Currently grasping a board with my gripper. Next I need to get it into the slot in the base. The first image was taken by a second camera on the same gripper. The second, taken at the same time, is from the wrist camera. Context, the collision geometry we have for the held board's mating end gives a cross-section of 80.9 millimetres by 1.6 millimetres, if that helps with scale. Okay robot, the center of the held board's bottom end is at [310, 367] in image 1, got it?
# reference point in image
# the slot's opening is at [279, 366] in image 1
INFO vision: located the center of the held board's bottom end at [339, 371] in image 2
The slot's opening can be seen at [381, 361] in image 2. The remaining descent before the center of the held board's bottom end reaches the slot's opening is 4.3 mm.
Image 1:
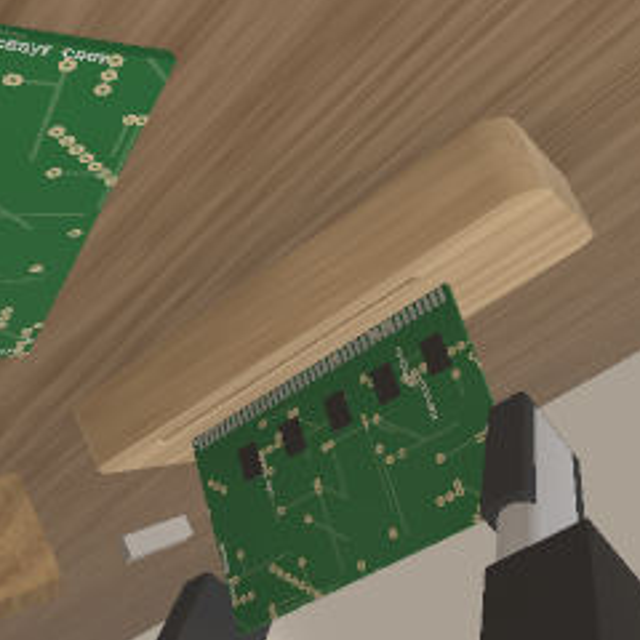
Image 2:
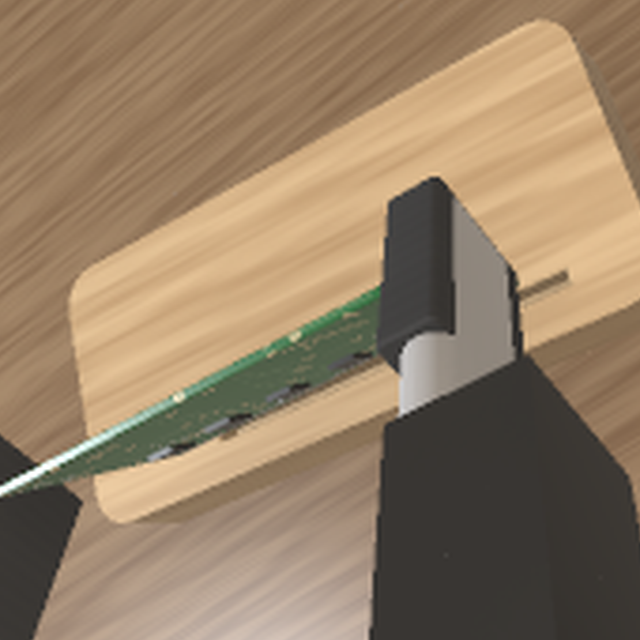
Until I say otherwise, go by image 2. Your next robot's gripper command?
Tilt the board's tail end 9 degrees up in the image and 9 degrees farther from the camera, pivoting on its leading end. Twist it 2 degrees clockwise, as seen from its tail end. Shift the board 3.9 mm up in the image and 6.1 mm closer to the camera. Then push it straight in.

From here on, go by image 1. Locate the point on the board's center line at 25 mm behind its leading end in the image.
[339, 462]

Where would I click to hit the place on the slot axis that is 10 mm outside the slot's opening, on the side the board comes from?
[297, 403]

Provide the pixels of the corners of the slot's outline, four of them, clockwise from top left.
[157, 442], [411, 278], [417, 280], [166, 441]

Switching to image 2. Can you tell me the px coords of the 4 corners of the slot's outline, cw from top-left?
[220, 426], [562, 270], [567, 285], [223, 440]

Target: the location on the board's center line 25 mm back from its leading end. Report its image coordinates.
[275, 380]

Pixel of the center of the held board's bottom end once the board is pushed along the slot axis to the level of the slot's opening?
[351, 373]

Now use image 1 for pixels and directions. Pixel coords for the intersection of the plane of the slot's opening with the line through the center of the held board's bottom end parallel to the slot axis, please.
[302, 351]
